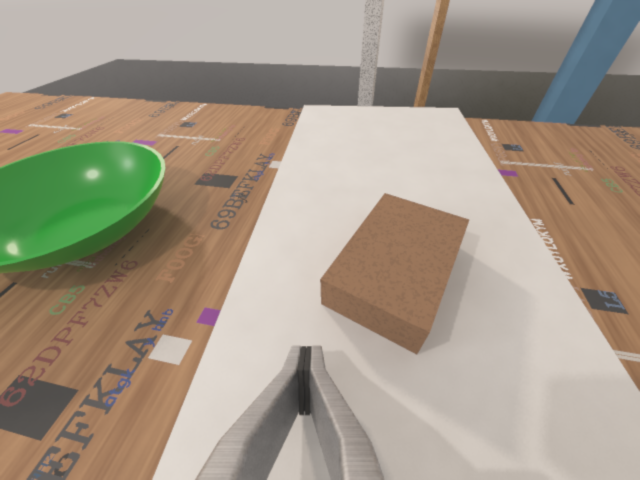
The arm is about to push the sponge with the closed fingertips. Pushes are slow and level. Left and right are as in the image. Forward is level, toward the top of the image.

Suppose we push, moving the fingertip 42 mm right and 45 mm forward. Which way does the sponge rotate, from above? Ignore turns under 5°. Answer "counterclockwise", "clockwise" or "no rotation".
no rotation

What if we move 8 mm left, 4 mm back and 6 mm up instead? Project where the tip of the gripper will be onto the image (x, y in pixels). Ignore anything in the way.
(290, 369)

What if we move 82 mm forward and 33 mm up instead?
(308, 214)
